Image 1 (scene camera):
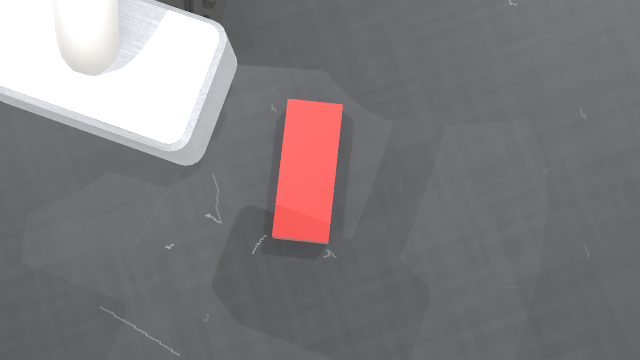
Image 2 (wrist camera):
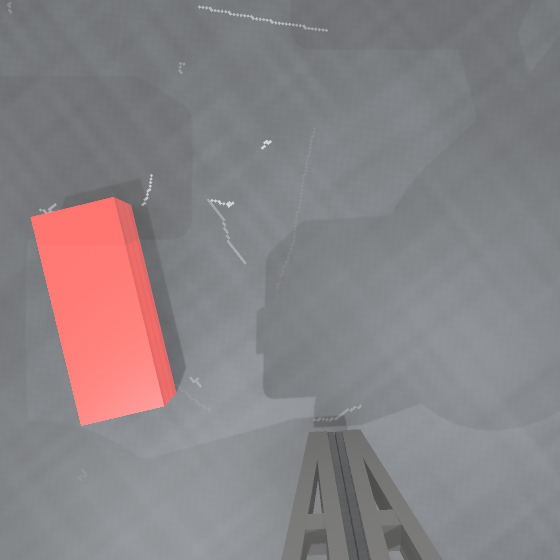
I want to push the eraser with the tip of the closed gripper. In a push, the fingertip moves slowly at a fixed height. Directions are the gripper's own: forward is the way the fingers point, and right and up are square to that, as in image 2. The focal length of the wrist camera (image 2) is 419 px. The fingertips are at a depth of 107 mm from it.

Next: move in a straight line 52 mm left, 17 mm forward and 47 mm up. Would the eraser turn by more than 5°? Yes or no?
Yes

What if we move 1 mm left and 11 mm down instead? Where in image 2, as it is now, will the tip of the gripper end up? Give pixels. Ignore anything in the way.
(331, 472)

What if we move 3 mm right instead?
(347, 437)

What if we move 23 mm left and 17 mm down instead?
(252, 493)

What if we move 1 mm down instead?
(334, 443)
